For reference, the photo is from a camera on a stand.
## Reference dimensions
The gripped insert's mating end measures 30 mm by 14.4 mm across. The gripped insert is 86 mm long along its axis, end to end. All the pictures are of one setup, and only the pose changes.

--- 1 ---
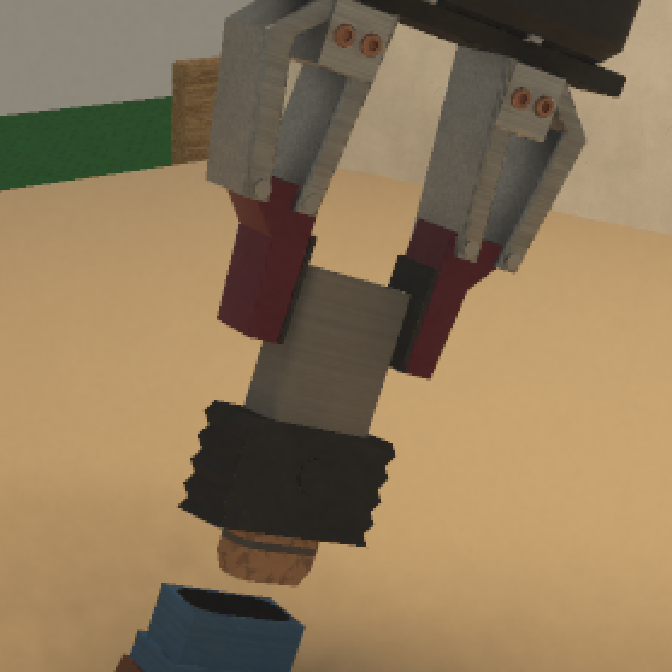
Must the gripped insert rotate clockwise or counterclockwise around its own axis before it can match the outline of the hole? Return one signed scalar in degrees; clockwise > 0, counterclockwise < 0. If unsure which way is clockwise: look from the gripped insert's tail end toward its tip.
10.0

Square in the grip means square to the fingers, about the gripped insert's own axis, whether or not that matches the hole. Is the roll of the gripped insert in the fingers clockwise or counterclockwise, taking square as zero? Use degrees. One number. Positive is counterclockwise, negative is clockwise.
10.0

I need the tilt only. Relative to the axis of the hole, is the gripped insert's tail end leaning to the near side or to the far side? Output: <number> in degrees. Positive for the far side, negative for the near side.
3.4

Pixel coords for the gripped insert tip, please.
(259, 576)

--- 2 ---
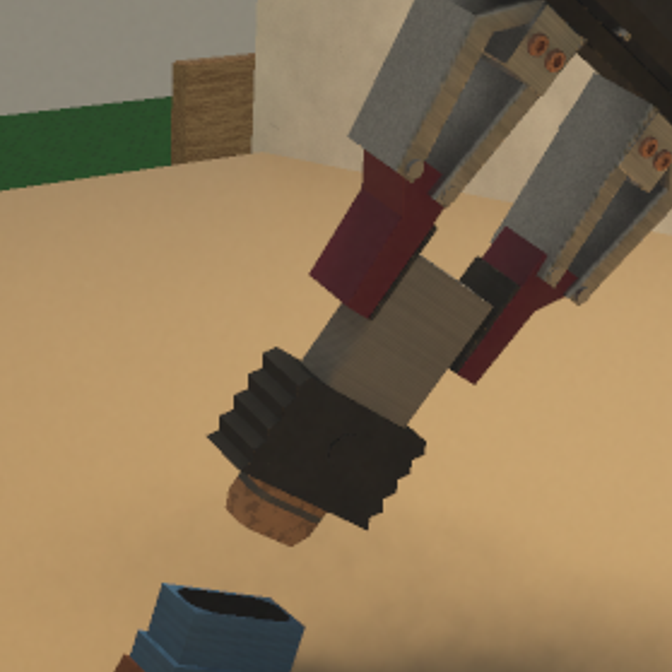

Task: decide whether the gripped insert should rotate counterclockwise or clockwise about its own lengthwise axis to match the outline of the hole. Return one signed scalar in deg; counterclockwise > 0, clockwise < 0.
-9.7

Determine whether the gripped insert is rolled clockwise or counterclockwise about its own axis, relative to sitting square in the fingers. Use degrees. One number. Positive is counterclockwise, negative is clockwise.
0.0

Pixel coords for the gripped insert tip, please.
(259, 527)

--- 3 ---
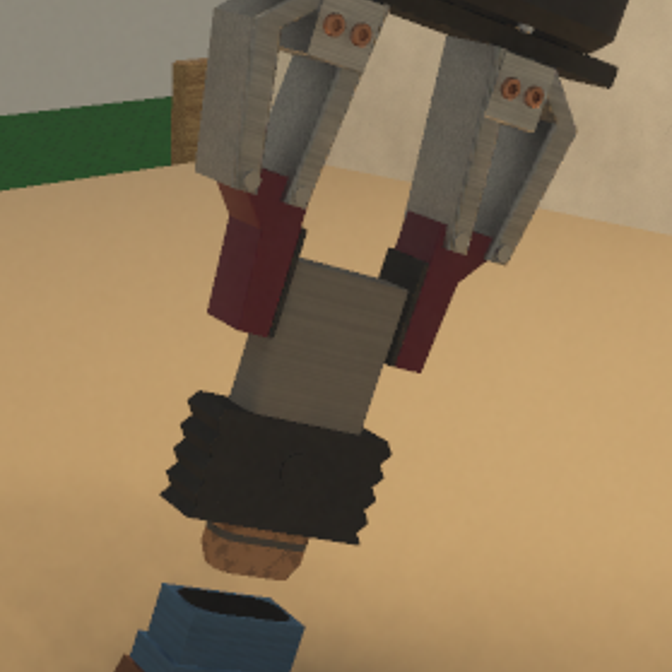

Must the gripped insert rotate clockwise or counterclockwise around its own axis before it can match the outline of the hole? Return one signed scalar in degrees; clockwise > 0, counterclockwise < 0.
0.0

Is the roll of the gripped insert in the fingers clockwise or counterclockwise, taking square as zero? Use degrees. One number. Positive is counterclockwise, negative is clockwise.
0.0

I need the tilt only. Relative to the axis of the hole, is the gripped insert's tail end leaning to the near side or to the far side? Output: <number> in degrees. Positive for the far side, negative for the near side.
0.0

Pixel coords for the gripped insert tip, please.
(245, 569)

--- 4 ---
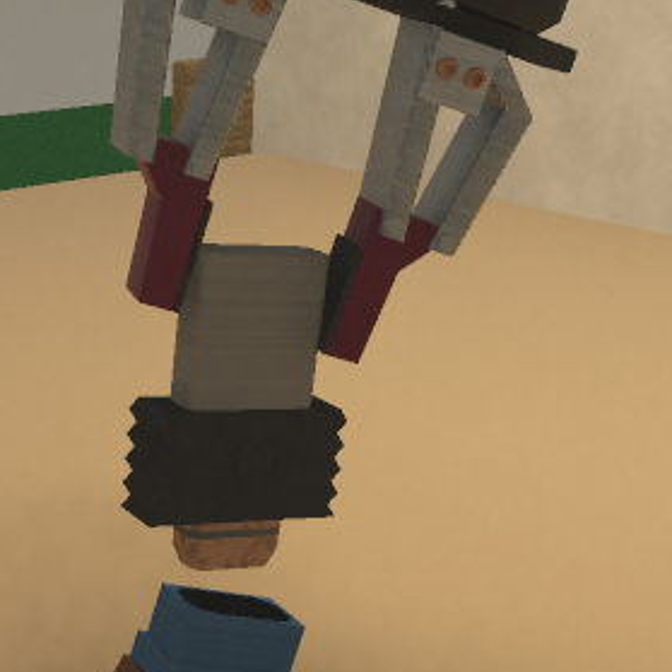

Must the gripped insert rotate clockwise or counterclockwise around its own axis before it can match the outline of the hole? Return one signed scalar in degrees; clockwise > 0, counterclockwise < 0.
0.1

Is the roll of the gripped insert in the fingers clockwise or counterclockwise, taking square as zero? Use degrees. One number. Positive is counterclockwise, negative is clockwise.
13.0

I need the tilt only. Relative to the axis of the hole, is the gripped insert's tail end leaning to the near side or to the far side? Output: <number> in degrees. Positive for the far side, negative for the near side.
-4.4

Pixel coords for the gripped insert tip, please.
(223, 561)

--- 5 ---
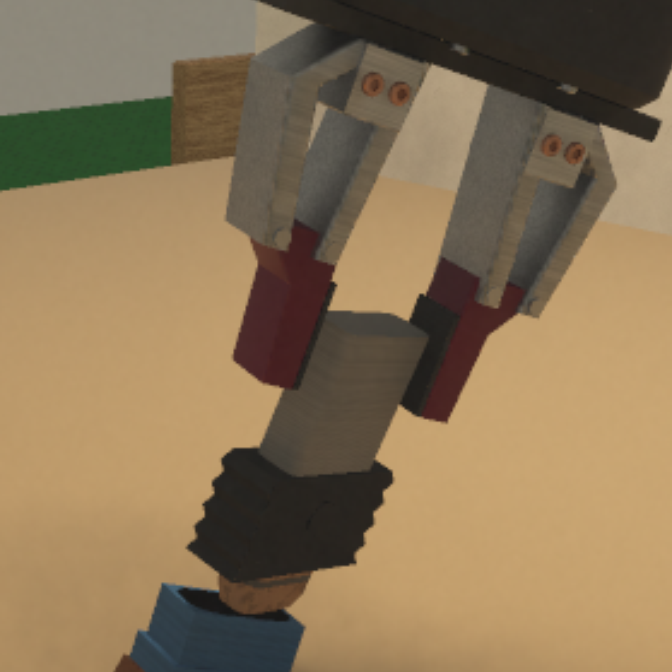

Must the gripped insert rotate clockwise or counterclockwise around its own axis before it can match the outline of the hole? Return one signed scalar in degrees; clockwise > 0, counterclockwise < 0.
22.4

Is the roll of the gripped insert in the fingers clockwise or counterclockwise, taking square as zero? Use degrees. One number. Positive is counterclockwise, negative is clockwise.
22.5

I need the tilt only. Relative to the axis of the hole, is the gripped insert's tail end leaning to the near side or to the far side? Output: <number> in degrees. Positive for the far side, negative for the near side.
-8.3

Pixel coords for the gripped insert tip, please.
(254, 600)

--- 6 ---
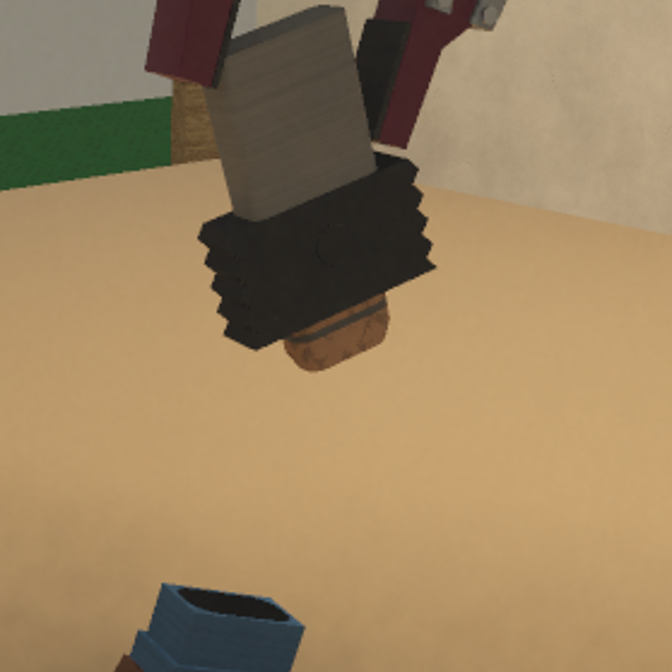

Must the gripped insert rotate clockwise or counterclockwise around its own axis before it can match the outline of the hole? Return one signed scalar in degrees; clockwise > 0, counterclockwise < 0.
1.1

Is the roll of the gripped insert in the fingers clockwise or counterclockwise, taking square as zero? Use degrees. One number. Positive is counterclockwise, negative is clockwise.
-0.8

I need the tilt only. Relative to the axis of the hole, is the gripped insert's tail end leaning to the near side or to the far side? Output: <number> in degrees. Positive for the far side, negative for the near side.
-19.1

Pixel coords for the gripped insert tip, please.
(341, 351)

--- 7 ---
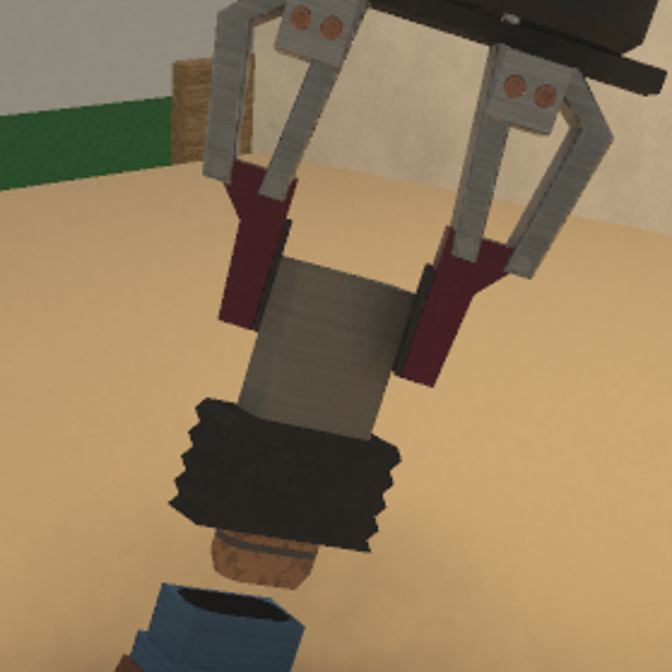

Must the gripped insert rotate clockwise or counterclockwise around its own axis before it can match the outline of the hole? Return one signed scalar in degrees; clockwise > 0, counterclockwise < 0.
0.1

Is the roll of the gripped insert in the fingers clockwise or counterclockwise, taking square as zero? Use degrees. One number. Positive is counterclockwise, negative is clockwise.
31.4

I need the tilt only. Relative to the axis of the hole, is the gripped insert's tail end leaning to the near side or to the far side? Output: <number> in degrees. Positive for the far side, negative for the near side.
1.3

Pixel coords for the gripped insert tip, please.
(255, 578)

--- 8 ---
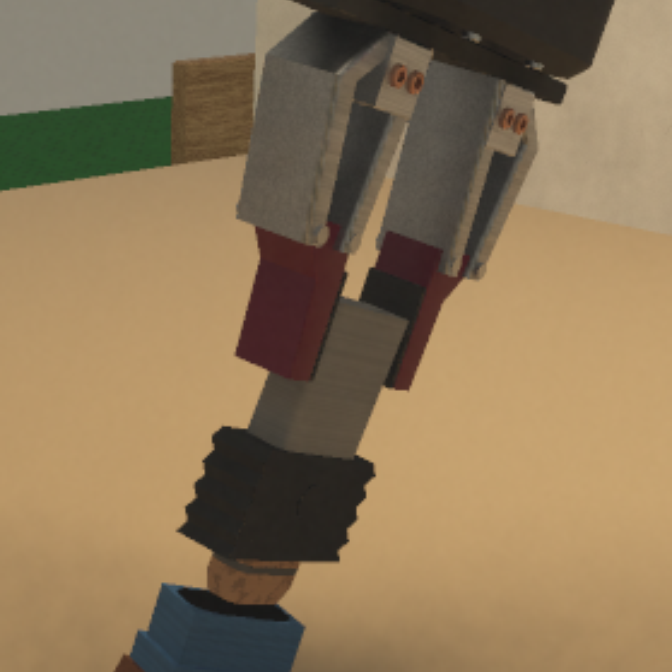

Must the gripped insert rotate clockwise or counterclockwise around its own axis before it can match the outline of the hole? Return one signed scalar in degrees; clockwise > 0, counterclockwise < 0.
24.1

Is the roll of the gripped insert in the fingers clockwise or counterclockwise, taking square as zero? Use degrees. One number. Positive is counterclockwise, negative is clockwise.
-0.1

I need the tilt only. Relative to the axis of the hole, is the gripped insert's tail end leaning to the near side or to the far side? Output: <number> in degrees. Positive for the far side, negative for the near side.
1.6

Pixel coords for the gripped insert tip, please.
(242, 595)
